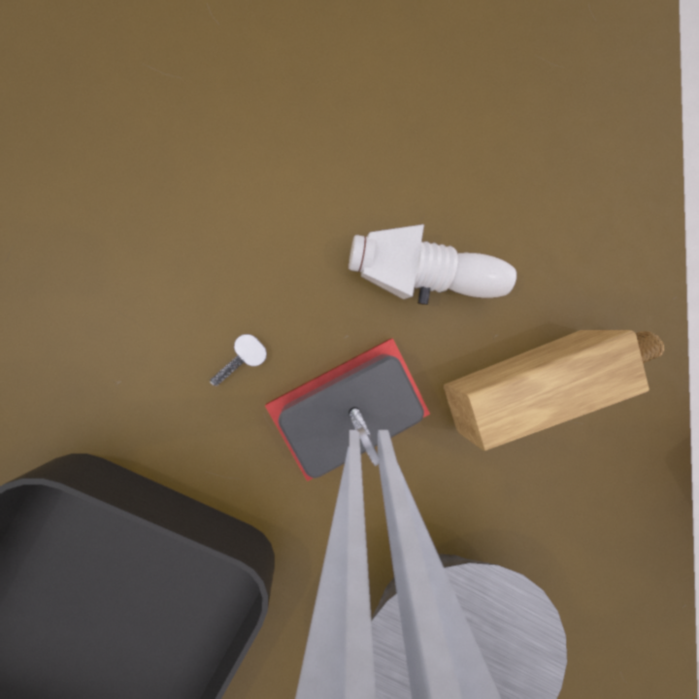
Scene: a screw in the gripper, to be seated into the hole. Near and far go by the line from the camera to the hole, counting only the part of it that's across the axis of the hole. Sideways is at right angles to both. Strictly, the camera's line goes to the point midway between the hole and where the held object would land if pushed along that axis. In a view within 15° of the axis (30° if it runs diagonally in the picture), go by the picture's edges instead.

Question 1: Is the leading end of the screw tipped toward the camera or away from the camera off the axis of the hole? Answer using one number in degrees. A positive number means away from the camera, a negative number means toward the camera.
-17
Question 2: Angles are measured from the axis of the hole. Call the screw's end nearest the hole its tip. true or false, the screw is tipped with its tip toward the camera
true
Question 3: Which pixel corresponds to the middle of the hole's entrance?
[354, 412]
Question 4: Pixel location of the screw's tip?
[354, 413]
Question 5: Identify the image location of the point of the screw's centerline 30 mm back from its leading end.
[372, 453]
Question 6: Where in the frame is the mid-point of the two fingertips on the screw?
[368, 439]
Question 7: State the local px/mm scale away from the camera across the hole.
2.0
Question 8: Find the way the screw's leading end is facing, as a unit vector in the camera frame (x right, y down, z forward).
[-0.21, -0.33, 0.92]
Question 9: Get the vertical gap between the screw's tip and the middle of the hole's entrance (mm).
0.8 mm
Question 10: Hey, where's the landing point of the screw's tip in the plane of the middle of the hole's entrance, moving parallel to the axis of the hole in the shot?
[354, 412]
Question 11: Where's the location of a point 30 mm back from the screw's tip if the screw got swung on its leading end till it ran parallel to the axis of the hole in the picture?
[364, 434]
